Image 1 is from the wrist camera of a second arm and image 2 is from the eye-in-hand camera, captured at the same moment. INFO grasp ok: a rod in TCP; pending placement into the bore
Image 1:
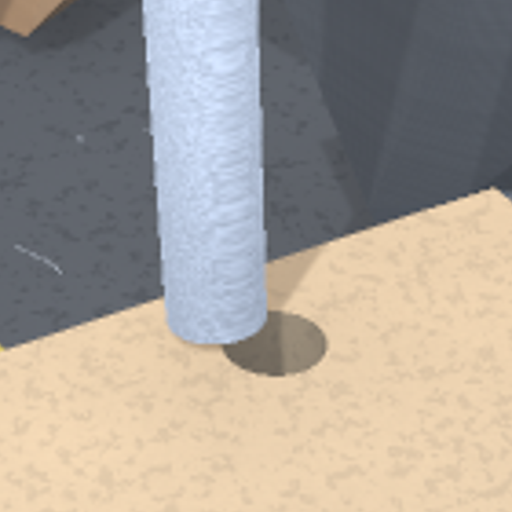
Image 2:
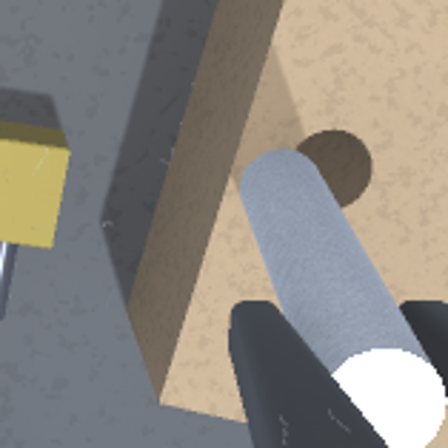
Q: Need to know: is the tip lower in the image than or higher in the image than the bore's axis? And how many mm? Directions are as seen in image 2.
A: 2 mm lower
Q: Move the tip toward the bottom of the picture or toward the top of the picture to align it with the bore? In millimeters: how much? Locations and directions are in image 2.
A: 2 mm up
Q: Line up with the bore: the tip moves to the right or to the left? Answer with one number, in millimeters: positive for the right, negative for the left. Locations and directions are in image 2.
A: +6
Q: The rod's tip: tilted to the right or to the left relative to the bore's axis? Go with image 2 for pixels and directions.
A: right
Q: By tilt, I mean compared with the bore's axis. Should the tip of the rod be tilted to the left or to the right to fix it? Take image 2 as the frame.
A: The tip should be tilted to the left.
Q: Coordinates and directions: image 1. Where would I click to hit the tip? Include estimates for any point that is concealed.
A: [216, 316]
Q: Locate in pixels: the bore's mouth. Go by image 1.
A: [274, 342]
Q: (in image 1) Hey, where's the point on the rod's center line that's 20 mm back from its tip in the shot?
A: [206, 134]
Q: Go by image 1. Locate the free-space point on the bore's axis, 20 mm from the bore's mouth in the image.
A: [282, 167]
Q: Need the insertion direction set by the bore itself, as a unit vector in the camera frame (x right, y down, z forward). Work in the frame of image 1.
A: [0.00, 0.74, 0.67]
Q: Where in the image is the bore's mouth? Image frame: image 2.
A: [329, 170]
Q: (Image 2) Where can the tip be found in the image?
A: [280, 187]
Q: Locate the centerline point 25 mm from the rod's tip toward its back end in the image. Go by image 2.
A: [307, 244]
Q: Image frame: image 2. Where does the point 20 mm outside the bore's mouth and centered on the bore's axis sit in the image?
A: [371, 212]
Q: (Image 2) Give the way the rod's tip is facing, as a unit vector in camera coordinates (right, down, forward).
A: [0.12, -0.32, 0.94]
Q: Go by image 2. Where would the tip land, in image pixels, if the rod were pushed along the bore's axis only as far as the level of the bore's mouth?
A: [279, 186]
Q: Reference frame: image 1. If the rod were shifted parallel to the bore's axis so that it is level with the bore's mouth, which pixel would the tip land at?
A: [216, 323]
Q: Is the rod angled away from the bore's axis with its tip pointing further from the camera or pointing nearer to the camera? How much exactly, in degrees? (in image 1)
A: 3° nearer
